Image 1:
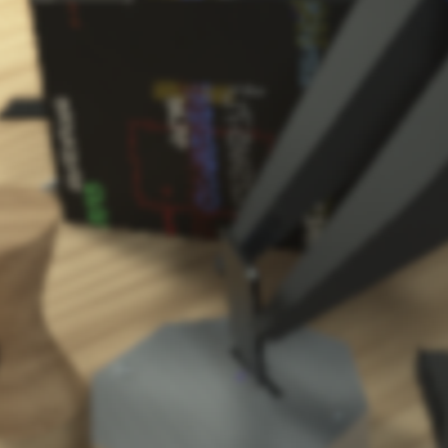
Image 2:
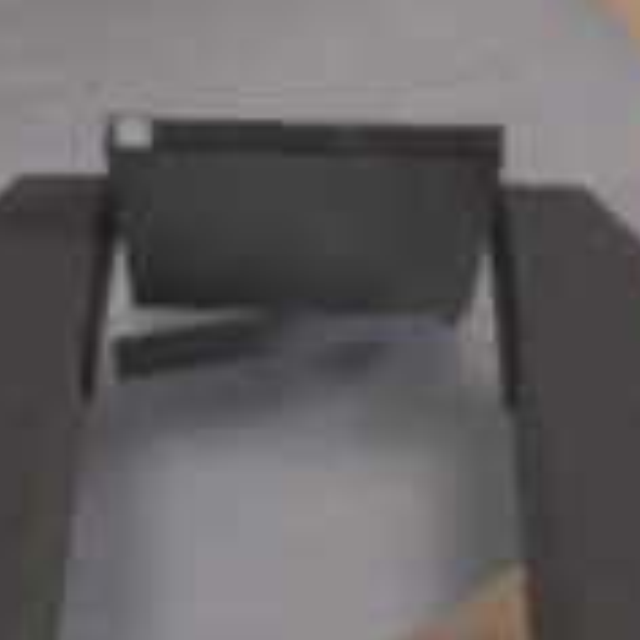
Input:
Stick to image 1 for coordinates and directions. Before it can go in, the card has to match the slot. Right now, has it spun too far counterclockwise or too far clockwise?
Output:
clockwise
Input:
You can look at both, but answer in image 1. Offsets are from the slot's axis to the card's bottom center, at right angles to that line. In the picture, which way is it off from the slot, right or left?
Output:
left
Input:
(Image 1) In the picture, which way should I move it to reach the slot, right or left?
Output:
right
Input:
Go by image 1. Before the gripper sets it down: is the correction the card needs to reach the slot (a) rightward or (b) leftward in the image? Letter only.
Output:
a
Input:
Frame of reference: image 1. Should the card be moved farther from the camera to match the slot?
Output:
No
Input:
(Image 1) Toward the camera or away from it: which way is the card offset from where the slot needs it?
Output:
Away
